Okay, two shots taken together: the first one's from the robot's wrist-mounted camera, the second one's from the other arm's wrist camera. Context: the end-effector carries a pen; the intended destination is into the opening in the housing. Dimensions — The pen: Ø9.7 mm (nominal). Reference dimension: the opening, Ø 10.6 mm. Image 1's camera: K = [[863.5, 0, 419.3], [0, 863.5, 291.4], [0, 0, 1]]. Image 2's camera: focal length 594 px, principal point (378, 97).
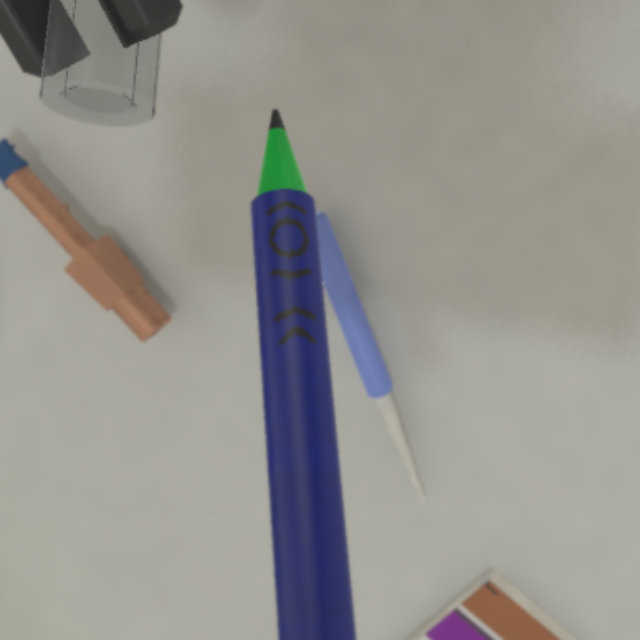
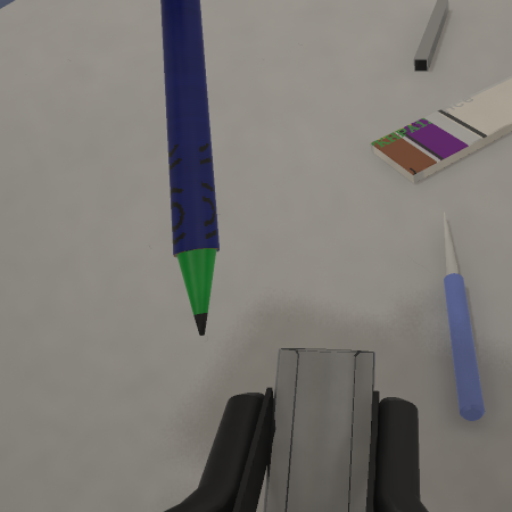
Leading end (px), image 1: (275, 110)
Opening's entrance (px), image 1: (98, 104)
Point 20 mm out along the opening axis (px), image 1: (86, 221)
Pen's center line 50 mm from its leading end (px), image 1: (300, 419)
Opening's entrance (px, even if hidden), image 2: (327, 350)
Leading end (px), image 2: (202, 335)
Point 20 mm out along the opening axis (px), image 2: (333, 240)
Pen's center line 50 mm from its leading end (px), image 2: (187, 111)
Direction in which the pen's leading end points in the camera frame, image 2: [0.18, 0.91, -0.37]
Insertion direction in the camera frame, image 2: [-0.03, 0.91, -0.42]
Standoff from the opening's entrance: 2.5 mm
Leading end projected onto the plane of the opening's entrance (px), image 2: (200, 348)
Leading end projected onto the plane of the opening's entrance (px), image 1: (276, 95)
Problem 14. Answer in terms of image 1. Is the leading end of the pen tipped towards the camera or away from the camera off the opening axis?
Away
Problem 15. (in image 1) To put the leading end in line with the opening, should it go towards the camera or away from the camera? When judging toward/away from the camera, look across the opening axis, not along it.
Away
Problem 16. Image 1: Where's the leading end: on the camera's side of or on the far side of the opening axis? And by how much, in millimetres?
Camera's side, 12.4 mm
